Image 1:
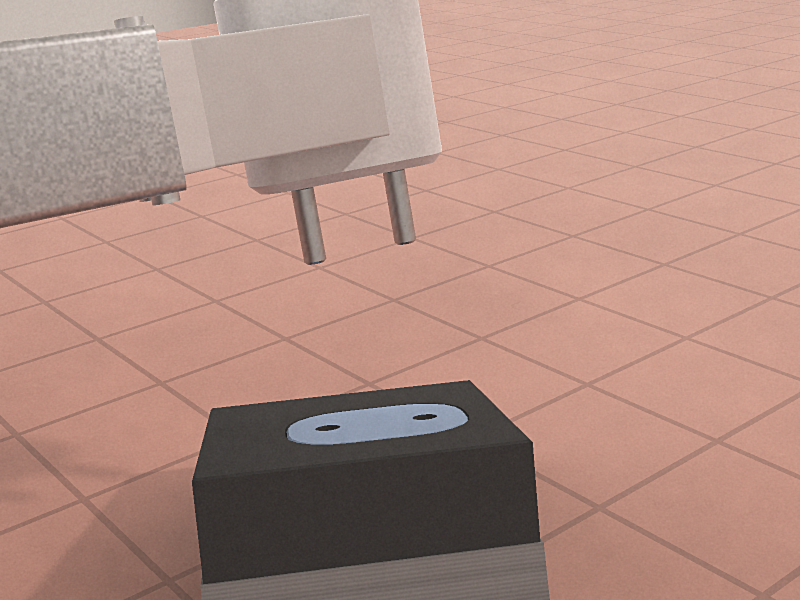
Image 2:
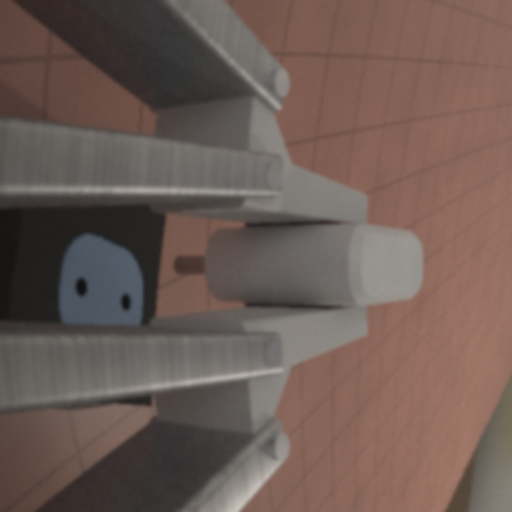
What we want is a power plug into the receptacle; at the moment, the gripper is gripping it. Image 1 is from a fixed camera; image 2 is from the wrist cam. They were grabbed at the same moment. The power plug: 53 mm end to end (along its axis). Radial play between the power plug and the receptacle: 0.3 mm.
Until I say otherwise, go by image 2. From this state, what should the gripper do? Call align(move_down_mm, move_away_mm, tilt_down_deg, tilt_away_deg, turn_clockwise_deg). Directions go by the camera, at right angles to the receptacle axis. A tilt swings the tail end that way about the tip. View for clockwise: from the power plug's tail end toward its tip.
align(6.3, -2.2, -2, 6, 14)
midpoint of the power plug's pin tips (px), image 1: (361, 252)
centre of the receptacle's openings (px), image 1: (376, 422)
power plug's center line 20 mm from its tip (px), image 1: (343, 152)
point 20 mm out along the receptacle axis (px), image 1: (367, 320)
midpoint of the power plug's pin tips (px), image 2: (202, 264)
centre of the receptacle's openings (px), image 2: (104, 294)
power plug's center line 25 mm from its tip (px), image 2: (284, 264)
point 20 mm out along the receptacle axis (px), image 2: (159, 293)
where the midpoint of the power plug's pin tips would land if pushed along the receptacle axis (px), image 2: (108, 270)
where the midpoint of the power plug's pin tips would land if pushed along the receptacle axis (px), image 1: (376, 415)
